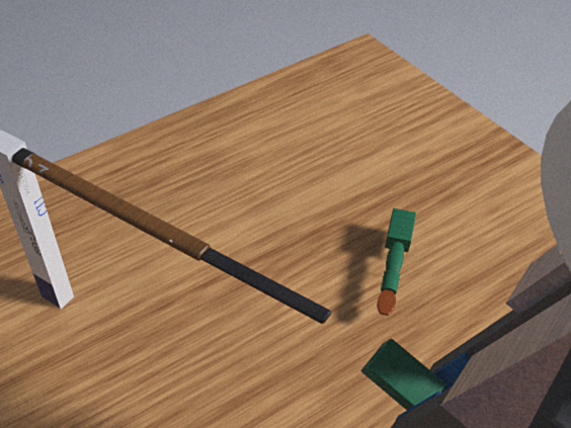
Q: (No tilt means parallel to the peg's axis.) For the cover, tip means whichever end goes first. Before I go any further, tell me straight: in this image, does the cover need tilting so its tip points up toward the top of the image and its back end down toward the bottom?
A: No
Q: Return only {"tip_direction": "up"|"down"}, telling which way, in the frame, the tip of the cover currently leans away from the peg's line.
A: {"tip_direction": "up"}
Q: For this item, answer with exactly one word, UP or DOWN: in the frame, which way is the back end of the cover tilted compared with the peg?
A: DOWN
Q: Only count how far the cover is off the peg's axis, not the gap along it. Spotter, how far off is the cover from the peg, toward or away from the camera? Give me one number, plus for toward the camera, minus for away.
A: +2.4 mm
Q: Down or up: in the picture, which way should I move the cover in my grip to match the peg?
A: up
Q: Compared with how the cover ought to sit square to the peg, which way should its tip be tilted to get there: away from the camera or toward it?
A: Away from the camera
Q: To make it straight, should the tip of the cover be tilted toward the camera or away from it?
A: The tip should be tilted 15° away from the camera.
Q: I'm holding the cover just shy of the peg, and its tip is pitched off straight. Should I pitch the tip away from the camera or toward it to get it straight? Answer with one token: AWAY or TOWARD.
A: AWAY
